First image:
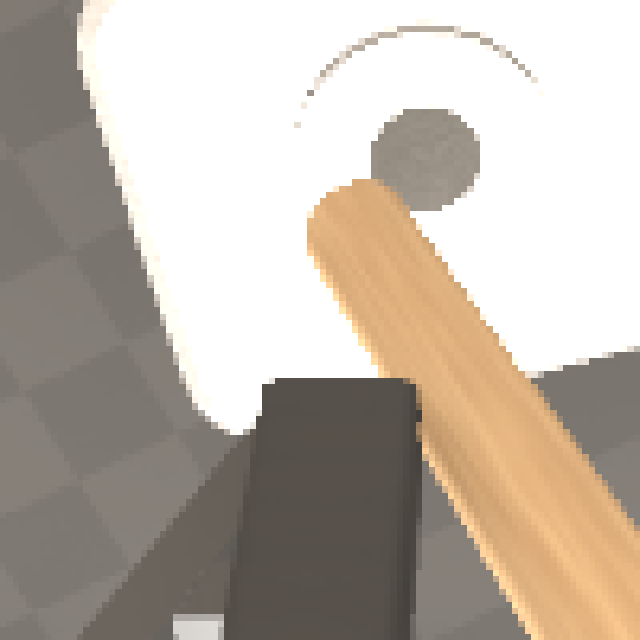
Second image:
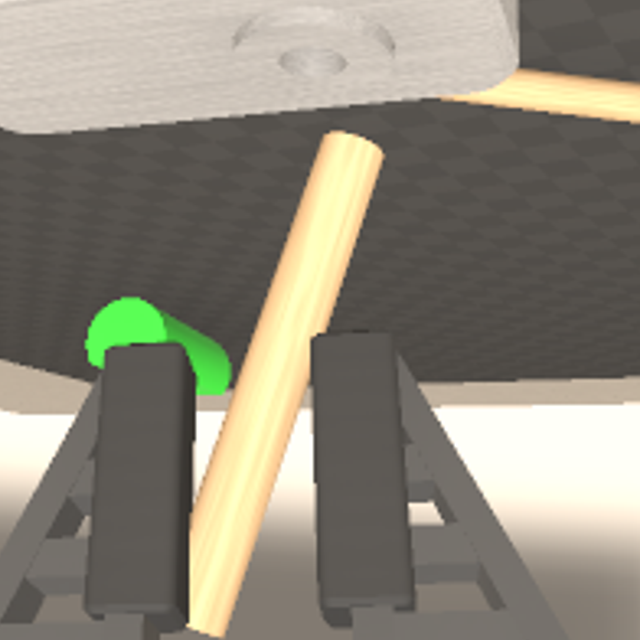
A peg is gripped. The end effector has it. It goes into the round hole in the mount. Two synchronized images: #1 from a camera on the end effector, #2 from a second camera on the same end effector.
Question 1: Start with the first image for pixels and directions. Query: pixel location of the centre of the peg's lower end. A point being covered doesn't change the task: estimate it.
(355, 229)

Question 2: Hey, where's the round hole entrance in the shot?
(425, 159)

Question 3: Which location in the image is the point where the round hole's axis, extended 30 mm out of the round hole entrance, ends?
(457, 414)

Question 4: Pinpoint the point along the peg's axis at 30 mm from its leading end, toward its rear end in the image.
(558, 542)

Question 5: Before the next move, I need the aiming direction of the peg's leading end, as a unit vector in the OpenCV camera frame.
[-0.35, -0.30, 0.89]

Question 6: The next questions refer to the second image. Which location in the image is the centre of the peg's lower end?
(352, 148)

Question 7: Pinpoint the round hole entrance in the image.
(312, 62)

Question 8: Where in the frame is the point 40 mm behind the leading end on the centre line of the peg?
(204, 581)

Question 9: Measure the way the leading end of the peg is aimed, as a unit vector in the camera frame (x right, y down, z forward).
[0.33, -0.90, 0.29]

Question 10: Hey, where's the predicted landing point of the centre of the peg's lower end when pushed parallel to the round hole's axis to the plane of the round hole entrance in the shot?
(356, 60)

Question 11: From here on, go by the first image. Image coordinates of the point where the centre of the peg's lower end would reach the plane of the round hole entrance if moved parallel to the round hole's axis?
(353, 167)

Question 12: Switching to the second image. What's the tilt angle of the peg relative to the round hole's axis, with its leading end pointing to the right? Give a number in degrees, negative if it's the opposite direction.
15

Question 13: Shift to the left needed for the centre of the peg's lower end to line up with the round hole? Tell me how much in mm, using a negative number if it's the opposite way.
4.1

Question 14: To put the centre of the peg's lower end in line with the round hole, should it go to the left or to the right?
Left

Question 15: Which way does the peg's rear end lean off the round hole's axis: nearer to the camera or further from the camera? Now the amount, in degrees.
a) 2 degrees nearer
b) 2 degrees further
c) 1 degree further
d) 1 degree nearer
a

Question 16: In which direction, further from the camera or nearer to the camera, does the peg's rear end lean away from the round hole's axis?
Nearer

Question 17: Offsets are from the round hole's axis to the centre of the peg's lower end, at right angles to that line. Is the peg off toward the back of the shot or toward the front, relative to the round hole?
Toward the front

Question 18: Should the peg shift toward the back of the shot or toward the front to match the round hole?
Toward the back

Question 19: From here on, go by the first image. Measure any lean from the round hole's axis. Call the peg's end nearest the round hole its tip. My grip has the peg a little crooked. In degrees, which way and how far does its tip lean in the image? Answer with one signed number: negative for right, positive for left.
15°

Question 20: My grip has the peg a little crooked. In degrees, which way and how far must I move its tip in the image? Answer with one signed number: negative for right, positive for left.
-15°

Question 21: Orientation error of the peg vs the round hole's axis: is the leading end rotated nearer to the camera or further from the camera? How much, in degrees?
Nearer, 4 degrees

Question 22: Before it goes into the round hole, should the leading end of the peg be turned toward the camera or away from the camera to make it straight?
away
